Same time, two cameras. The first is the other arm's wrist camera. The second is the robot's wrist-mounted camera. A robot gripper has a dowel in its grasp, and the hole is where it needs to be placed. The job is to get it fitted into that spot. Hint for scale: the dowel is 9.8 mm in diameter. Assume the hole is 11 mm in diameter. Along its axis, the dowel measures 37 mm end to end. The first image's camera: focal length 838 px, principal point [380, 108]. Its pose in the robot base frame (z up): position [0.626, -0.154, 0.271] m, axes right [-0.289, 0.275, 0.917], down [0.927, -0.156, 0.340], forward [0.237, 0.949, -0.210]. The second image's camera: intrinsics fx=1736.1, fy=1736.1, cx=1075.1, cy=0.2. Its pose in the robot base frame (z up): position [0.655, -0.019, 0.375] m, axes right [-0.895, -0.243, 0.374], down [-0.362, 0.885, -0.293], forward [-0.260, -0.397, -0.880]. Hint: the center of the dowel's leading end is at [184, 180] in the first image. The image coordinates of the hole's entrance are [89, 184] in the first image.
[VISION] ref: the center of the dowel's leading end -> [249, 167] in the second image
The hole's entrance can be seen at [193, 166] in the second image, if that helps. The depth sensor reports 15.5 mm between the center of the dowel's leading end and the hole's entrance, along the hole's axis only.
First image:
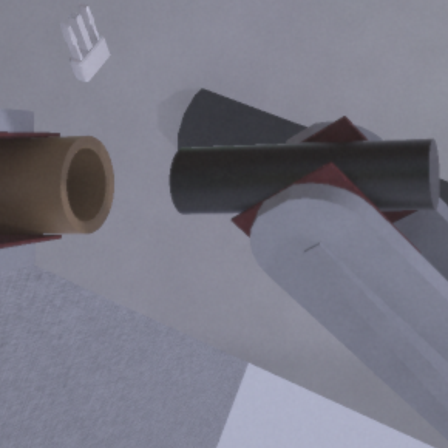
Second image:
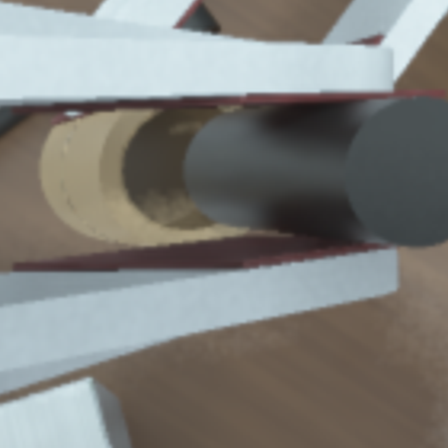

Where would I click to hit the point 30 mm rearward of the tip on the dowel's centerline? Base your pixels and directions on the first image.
[385, 175]

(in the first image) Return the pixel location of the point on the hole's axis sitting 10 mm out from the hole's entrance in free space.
[150, 182]

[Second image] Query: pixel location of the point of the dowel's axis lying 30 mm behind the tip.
[383, 170]

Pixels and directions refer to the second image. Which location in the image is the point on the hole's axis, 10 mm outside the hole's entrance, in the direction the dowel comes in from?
[226, 167]

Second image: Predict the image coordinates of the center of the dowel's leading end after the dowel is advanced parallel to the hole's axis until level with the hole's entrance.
[196, 166]

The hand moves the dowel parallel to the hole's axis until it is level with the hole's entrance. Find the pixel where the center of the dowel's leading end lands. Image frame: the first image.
[88, 183]
